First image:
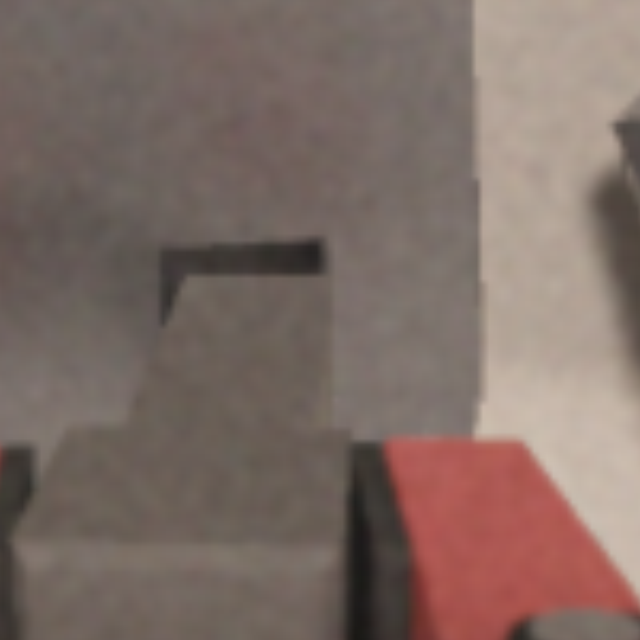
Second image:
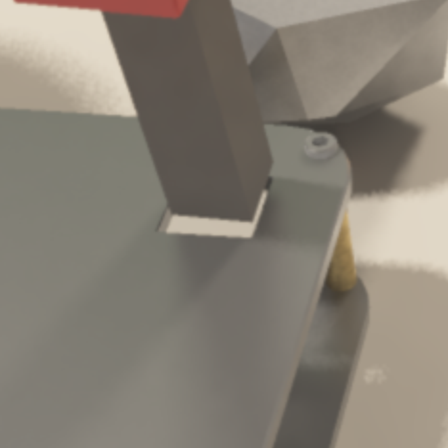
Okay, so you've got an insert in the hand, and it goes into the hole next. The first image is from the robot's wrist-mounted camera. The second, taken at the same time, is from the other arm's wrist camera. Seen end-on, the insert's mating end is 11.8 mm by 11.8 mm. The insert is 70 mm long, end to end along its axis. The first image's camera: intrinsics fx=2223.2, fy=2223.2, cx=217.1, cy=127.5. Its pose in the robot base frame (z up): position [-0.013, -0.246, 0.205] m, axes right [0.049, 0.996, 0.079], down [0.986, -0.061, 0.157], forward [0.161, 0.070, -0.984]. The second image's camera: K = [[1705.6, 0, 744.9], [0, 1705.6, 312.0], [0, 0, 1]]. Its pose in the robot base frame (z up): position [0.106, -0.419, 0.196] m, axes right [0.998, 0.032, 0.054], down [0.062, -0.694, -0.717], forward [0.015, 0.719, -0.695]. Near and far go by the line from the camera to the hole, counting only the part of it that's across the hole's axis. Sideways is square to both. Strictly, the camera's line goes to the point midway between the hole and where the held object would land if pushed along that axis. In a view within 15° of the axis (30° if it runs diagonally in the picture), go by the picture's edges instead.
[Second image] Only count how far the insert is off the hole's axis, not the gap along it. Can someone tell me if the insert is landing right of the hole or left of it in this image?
It's landing right of it.
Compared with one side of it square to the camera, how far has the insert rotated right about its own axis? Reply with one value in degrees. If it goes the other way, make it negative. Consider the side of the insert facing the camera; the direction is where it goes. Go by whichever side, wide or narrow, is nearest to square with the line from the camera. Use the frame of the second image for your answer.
-27
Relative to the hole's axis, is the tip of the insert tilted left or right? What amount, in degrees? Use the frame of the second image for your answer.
Right, 4 deg
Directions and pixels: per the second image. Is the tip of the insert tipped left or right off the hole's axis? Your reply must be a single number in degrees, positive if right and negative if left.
4
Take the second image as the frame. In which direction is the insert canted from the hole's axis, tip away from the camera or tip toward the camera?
Away
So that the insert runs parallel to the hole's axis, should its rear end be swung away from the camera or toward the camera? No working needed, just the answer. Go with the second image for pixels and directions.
Away
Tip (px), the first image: (260, 346)
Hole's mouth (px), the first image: (246, 325)
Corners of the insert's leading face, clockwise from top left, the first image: (186, 273), (334, 275), (333, 418), (187, 416)
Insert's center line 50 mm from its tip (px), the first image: (208, 568)
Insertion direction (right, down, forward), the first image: [-0.08, -0.16, 0.98]
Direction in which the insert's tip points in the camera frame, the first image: [0.08, -0.16, 0.98]
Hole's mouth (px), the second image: (216, 203)
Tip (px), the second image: (223, 188)
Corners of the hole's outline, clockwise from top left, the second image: (182, 171), (272, 177), (250, 236), (157, 230)
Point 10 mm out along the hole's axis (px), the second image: (204, 149)
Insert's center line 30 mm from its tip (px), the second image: (177, 38)
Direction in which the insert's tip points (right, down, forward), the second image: [-0.04, 0.60, 0.80]
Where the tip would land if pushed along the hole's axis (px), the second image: (225, 200)
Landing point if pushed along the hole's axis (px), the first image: (257, 339)
